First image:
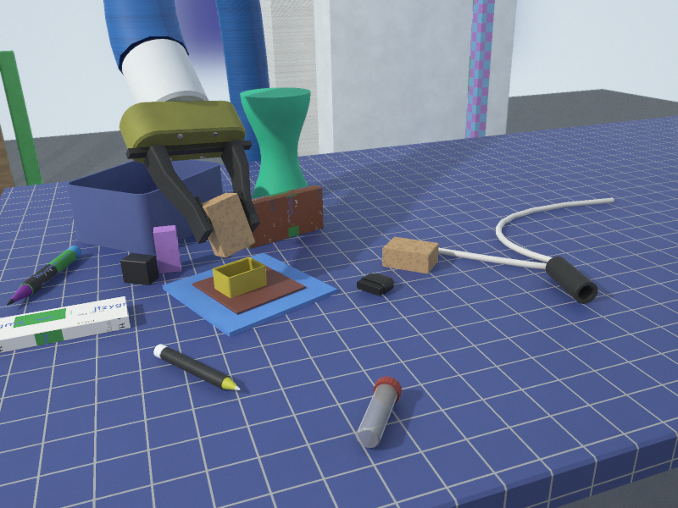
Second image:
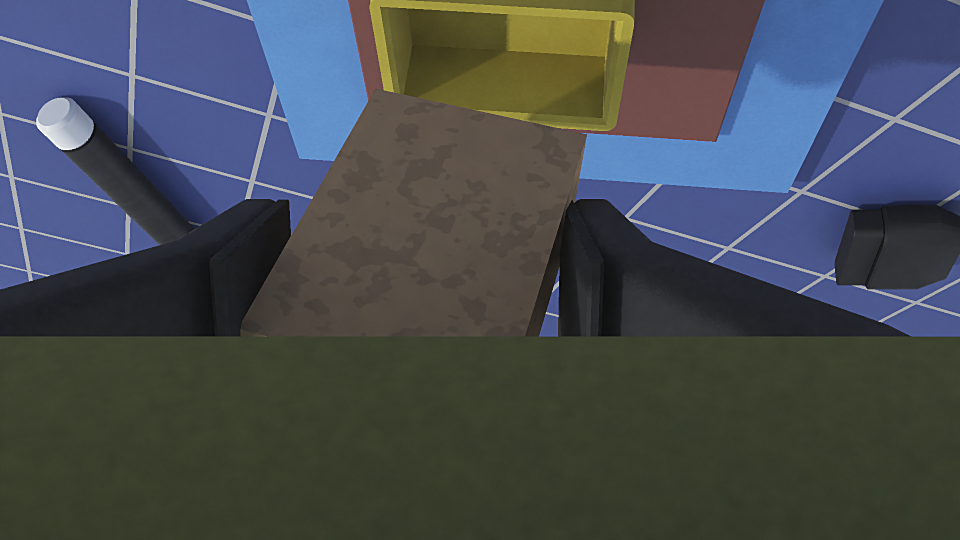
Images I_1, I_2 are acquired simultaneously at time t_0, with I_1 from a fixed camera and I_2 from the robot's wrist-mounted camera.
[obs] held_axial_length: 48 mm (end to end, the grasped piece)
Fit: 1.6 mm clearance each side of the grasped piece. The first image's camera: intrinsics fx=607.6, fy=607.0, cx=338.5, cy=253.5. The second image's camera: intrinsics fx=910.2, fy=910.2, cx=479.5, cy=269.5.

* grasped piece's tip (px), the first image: (235, 249)
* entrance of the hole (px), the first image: (239, 267)
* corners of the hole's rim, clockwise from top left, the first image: (215, 268), (248, 258), (262, 265), (229, 276)
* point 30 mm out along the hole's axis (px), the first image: (236, 236)
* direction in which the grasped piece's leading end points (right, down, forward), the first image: [0.29, 0.90, 0.32]
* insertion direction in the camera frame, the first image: [0.02, 0.92, 0.39]
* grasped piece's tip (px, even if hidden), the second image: (478, 158)
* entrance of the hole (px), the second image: (500, 69)
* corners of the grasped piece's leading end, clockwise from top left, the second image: (383, 91), (581, 133), (566, 222), (387, 180)
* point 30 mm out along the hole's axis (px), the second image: (482, 227)
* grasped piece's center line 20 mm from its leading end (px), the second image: (439, 251)
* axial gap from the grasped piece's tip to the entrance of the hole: 17.8 mm
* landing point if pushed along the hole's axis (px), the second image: (489, 69)
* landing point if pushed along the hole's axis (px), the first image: (237, 267)

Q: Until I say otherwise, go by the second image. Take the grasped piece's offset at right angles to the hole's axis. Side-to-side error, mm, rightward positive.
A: -1.9 mm

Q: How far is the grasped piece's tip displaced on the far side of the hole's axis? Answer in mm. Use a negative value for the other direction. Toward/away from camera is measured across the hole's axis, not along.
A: 0.3

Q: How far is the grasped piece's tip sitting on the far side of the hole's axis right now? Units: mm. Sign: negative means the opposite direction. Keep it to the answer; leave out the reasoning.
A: 0.3

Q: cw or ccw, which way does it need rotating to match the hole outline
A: ccw

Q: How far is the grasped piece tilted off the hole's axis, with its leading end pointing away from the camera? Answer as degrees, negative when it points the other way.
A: 12

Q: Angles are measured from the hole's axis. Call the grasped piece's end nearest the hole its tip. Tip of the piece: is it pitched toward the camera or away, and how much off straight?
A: Away, 12°

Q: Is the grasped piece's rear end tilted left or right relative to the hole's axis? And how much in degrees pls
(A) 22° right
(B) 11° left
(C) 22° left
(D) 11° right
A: B

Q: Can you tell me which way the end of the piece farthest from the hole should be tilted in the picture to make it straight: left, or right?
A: Right

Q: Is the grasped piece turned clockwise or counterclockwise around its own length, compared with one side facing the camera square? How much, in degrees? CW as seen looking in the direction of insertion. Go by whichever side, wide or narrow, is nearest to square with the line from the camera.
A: 14° counterclockwise
